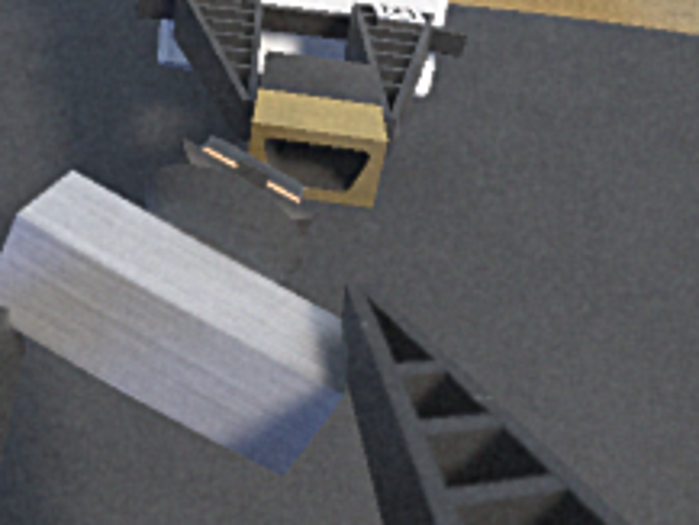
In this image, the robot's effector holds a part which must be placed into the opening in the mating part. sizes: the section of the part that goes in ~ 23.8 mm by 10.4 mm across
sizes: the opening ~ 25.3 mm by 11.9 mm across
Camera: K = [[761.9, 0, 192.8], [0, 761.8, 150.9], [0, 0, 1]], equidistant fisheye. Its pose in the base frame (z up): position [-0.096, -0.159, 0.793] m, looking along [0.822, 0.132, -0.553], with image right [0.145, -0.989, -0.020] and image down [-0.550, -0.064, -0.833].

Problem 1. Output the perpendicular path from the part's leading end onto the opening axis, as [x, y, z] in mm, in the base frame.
[-0.1, -14.6, -1.3]

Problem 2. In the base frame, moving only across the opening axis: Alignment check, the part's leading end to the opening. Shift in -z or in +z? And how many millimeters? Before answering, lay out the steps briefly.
Move right ≈ 14.6 mm, along [0.00, -1.00, -0.03]
Move away from the camera ≈ 0.9 mm, along [-0.11, 0.03, -0.99]
z: 14.6 × -0.03 + 0.9 × -0.99 = -1.3 mm
Final answer: 1.3 mm -z

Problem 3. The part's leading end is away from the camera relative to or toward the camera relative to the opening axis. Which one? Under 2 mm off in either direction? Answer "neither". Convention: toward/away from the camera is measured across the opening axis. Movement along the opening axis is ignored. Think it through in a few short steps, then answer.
Leading end at (250, 175), opening at (314, 166)
Gap along the axis ≈ 9.1 mm
Pushed straight in, it lands at (253, 157)
Its miss has a component of 3.2 px toward the camera
Scale that way ≈ 3.76 px/mm
Offset = 3.2 / 3.76 = 0.9 mm
Final answer: neither

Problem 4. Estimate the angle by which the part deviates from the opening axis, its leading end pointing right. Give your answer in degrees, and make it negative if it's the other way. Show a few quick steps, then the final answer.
Leading end at (250, 175)
50 mm back along its center line: (201, 265)
If it were straight, that would be at (225, 317)
The difference has a component of 26.8 px left
At about 5.97 px/mm, that's 26.8 / 5.97 = 4.5 mm
Its tail end leans asin(4.5 / 50) = 5° that way, so its leading end points right
Final answer: 5

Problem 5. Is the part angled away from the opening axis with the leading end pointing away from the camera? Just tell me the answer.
Yes

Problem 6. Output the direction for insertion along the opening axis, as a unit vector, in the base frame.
[0.99, 0.00, -0.11]

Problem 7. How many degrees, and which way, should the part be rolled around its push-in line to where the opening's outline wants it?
19° counterclockwise.

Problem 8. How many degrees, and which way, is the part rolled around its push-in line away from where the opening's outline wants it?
19° clockwise.

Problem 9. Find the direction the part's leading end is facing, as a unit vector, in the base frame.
[0.95, -0.08, -0.30]

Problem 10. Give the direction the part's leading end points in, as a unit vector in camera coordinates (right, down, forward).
[0.23, -0.27, 0.94]

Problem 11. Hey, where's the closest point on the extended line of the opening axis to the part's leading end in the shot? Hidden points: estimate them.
(314, 185)
